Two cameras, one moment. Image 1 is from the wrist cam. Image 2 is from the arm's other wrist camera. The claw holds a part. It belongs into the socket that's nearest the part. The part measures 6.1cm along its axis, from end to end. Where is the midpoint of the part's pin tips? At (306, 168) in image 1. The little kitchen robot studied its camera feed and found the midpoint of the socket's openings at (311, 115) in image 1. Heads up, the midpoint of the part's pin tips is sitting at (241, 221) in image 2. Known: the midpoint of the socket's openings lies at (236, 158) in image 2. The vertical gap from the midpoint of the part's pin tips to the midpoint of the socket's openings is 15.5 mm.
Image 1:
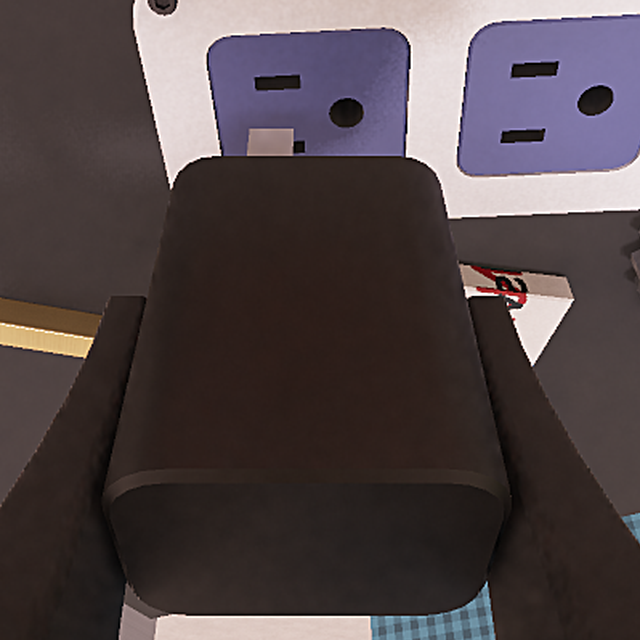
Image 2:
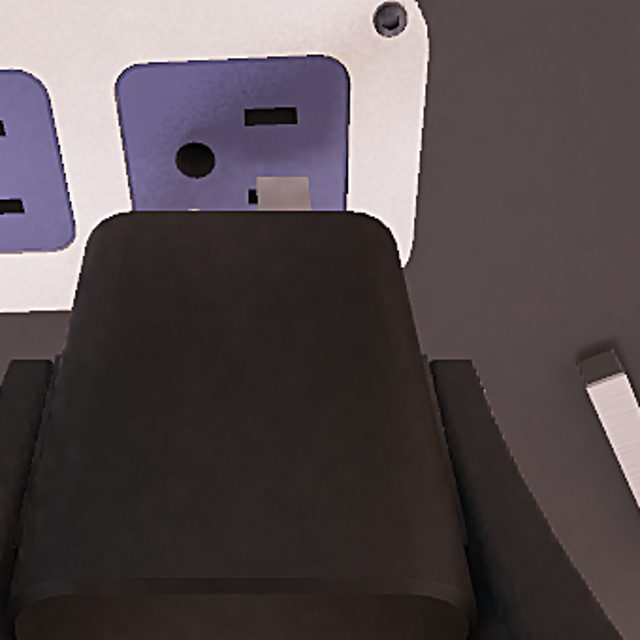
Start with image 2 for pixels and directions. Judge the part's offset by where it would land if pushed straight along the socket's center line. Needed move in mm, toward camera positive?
0.7 mm

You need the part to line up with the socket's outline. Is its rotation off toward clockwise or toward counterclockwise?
It's off toward clockwise.

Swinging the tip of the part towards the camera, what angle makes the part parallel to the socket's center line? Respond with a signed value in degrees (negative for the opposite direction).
-3

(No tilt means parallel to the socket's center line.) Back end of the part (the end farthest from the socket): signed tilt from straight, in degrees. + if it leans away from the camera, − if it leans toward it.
3°

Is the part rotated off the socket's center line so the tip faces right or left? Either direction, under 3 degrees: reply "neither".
neither
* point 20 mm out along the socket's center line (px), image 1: (313, 190)
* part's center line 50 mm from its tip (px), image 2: (241, 551)
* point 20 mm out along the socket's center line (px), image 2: (234, 236)
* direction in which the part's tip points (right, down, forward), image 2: [0.00, -0.67, 0.74]
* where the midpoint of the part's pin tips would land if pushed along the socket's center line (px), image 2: (242, 163)
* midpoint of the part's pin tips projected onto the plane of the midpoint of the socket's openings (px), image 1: (306, 111)
